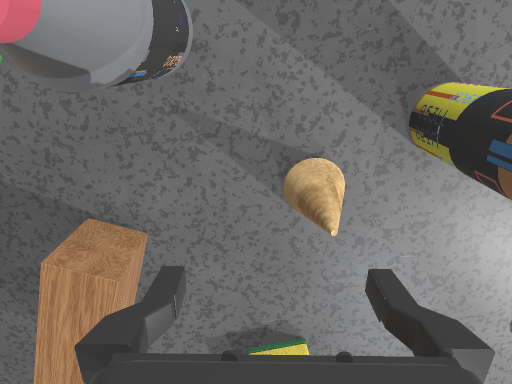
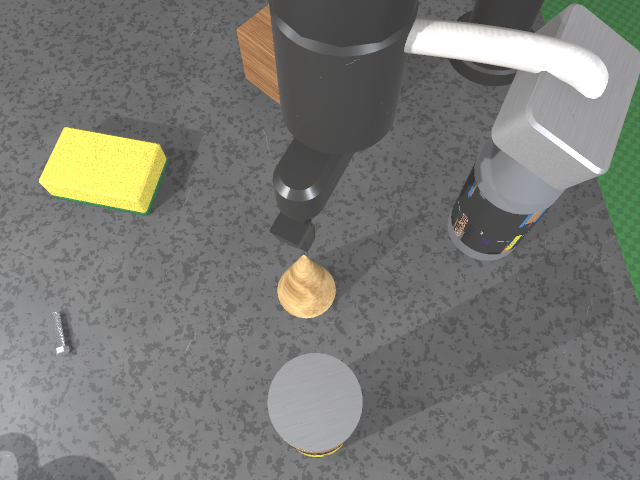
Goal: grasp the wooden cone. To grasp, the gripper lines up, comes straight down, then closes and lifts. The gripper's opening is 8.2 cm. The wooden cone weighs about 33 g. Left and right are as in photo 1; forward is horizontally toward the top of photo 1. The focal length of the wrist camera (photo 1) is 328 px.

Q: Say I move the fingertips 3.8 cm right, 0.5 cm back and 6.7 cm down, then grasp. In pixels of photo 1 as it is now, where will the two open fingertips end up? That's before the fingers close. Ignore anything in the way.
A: (266, 219) and (392, 221)

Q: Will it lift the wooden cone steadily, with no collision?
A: Yes

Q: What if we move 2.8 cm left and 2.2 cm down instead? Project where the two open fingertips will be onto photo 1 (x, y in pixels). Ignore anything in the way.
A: (140, 251) and (299, 253)

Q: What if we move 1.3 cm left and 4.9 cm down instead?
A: (180, 226) and (319, 228)

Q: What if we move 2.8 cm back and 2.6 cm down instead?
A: (199, 290) and (345, 292)

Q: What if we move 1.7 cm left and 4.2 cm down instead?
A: (171, 232) and (315, 234)

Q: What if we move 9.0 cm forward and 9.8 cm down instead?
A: (205, 61) and (336, 63)

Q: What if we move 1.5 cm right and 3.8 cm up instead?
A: (206, 344) and (442, 348)

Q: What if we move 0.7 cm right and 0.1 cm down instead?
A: (201, 276) and (380, 278)
